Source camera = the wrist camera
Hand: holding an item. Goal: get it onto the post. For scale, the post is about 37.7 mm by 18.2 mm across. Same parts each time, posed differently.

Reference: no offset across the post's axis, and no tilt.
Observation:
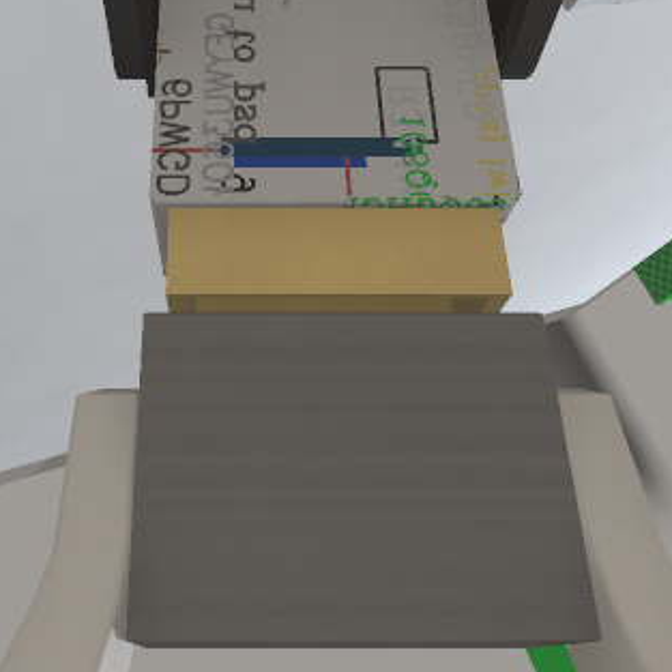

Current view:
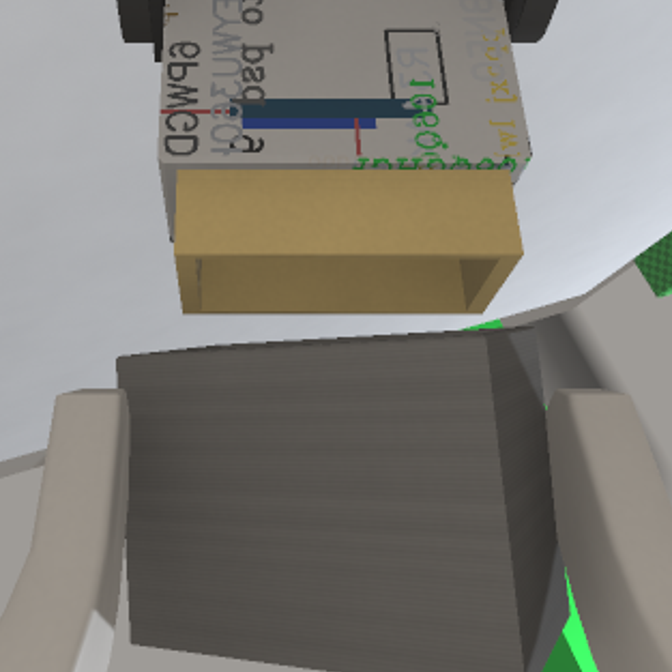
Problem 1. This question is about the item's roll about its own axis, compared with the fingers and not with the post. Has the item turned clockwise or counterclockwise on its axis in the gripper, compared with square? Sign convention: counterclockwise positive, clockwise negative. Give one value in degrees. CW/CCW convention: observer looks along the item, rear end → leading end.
30
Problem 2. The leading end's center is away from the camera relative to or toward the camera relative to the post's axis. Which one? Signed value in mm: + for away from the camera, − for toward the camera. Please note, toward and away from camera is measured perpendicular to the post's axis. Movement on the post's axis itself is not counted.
0
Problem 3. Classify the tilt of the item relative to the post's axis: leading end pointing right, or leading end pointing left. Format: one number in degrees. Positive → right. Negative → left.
-2

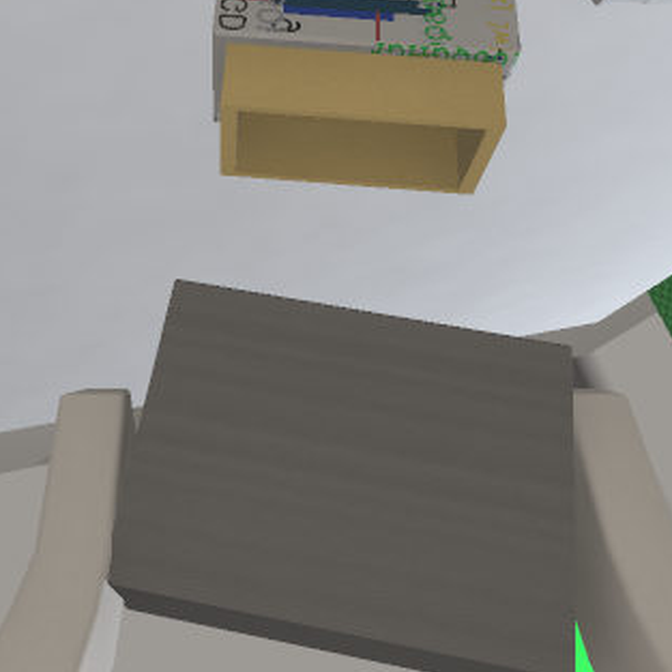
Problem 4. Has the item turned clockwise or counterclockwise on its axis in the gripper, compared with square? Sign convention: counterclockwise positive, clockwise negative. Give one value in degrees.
0
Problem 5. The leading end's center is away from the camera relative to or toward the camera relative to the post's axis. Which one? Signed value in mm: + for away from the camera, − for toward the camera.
-7
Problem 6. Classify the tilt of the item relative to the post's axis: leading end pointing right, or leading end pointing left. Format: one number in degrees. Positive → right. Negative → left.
6

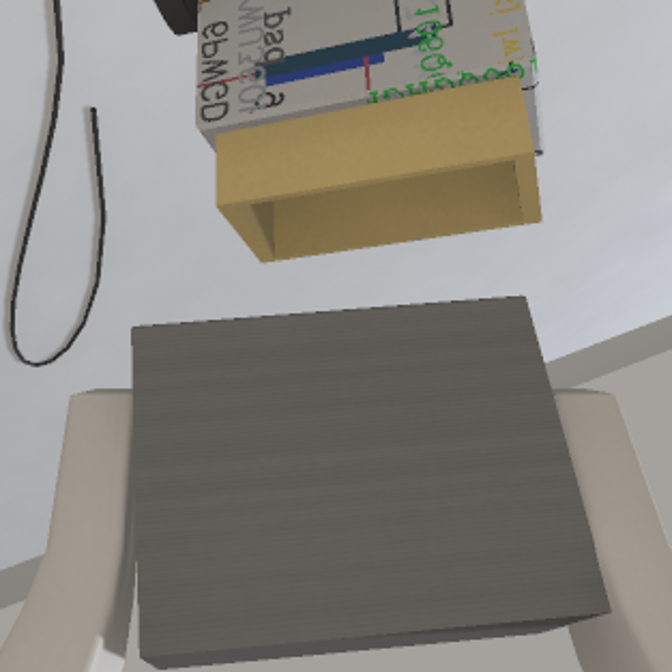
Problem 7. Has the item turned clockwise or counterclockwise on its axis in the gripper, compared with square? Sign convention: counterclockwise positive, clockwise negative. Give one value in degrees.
0
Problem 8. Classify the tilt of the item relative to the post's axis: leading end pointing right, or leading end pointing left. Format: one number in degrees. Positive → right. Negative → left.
-5

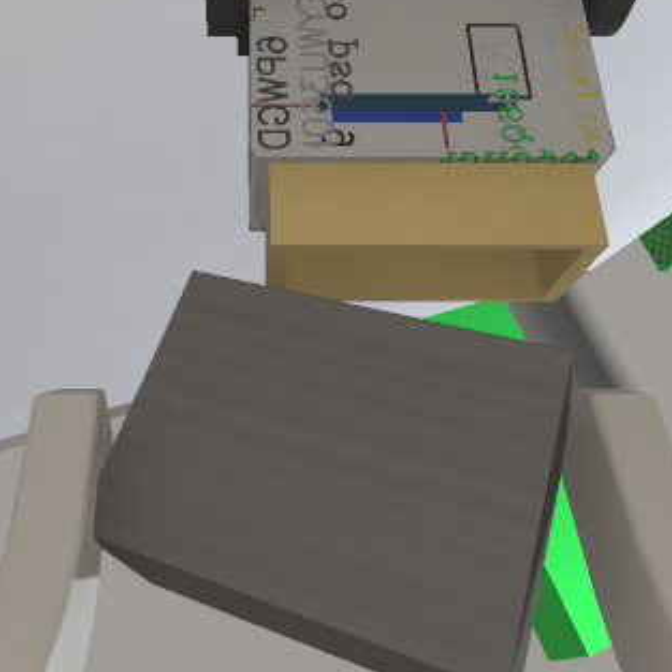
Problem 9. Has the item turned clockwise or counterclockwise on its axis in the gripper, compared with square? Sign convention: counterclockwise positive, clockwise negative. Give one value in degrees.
17
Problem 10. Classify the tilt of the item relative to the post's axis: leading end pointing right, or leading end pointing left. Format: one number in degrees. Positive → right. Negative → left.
20

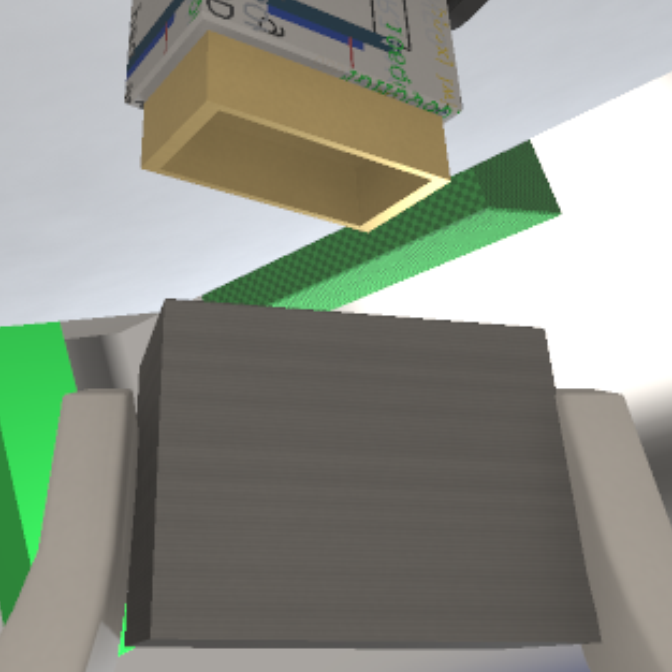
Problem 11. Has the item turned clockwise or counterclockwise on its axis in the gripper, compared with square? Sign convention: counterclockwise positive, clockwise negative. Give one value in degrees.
-12
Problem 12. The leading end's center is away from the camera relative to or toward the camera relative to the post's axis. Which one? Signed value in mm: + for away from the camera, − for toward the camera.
-3
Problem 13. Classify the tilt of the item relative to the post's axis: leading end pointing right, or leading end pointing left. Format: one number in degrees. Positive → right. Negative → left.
0

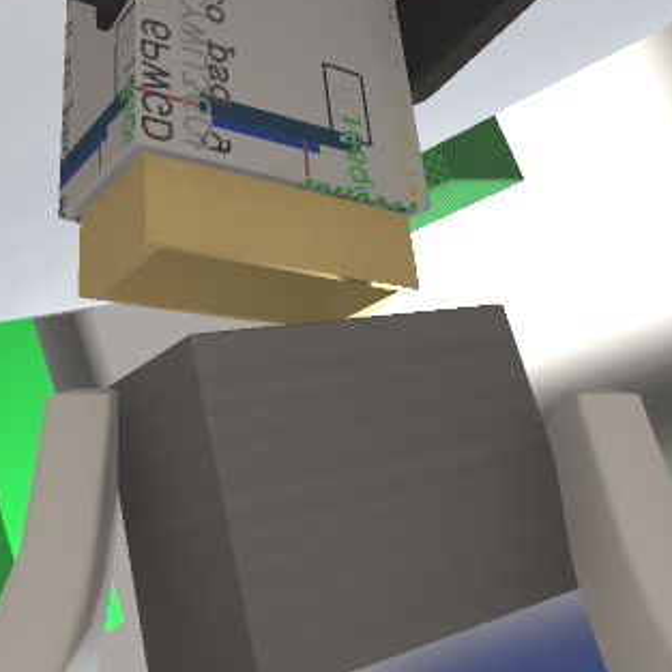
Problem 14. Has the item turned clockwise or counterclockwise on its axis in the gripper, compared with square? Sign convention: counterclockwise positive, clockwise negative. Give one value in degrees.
-29
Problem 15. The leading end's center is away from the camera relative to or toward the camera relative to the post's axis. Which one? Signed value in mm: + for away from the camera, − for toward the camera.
-2
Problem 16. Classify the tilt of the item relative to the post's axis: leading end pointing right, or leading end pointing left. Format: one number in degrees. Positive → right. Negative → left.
-9

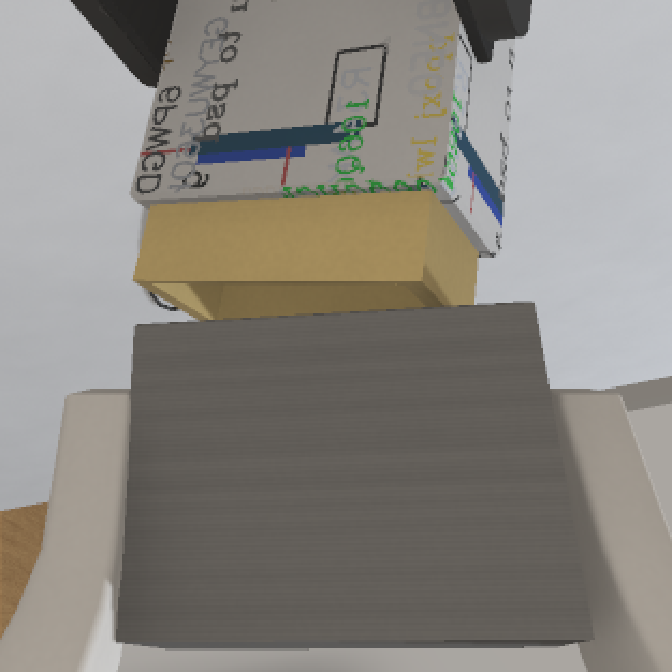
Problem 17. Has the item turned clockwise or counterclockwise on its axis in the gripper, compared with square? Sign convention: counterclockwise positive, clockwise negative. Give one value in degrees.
9
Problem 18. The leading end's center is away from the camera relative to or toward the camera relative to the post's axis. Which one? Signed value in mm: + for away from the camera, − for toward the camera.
-3
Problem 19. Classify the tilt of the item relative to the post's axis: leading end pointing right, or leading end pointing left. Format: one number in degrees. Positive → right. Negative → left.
-11
